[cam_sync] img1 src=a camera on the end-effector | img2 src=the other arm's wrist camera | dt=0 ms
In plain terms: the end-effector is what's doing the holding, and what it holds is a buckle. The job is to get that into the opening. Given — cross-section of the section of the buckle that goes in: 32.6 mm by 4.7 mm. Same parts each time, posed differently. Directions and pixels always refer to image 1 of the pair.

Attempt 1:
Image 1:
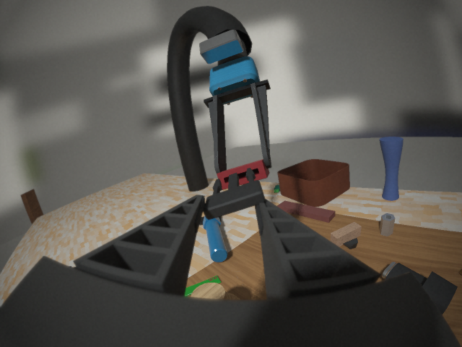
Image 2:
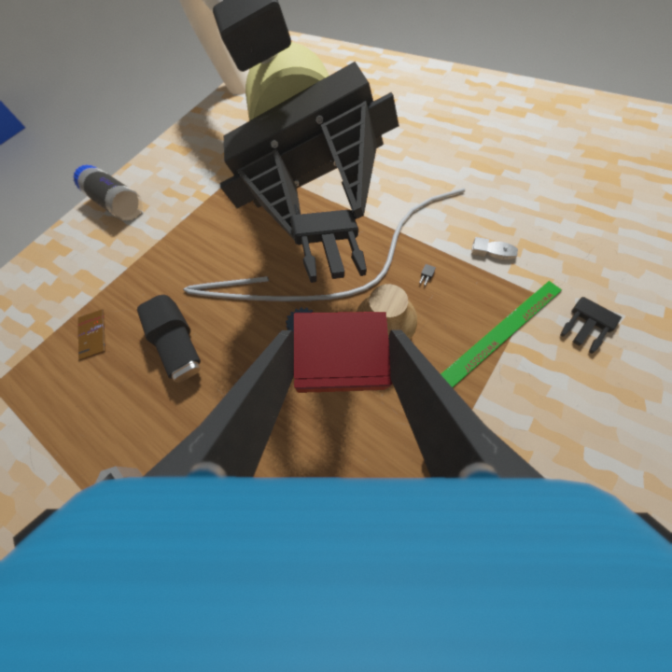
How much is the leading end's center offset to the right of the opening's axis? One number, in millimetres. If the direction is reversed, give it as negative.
-1.3
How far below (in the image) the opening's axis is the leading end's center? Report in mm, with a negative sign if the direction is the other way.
-2.7
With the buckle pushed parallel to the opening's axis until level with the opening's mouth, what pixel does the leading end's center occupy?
[239, 172]

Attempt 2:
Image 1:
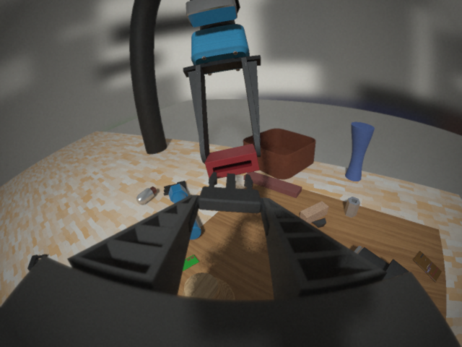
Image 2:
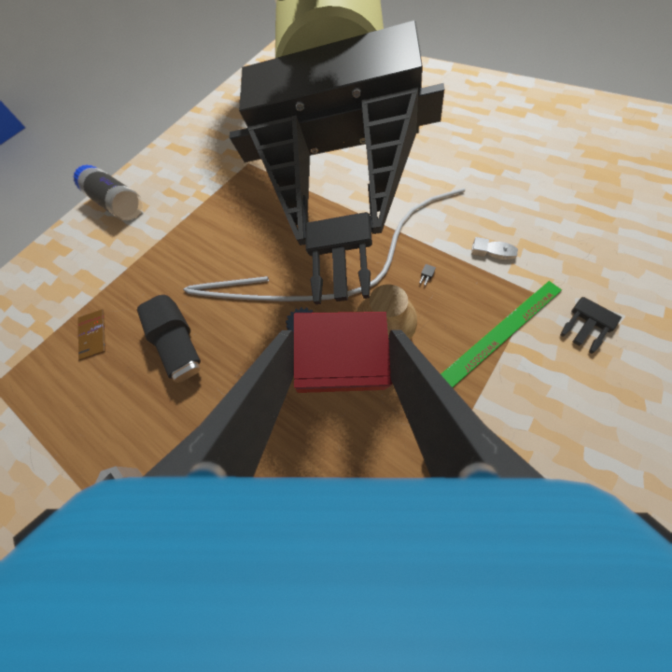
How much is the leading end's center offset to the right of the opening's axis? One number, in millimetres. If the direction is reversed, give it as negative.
-0.7
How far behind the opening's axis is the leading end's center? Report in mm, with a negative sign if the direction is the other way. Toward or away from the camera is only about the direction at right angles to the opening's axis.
4.0
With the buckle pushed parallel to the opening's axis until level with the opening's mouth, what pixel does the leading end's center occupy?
[231, 171]

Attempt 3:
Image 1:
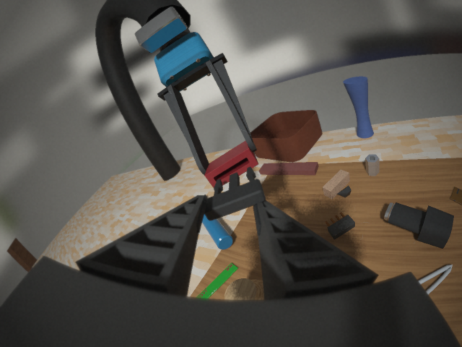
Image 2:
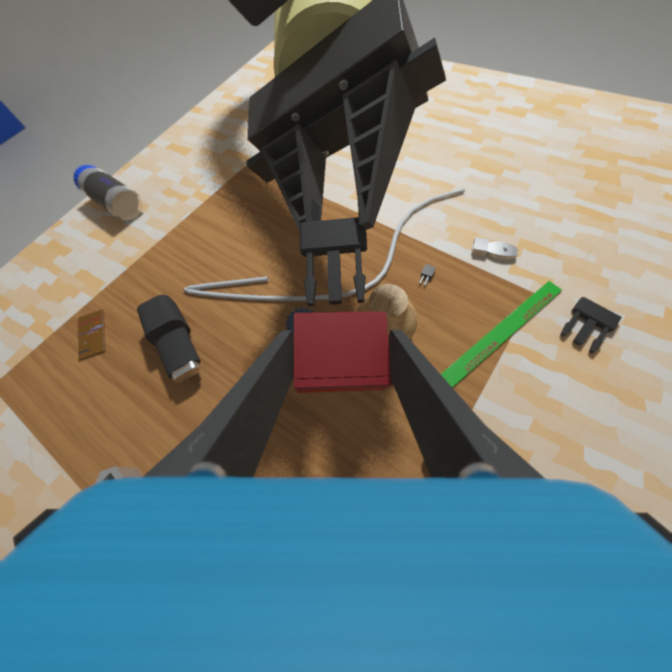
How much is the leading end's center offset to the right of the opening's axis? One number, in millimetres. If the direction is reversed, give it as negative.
2.8
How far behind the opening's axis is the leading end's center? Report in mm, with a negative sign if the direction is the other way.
1.5
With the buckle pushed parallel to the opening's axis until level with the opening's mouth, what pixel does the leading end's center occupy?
[234, 172]
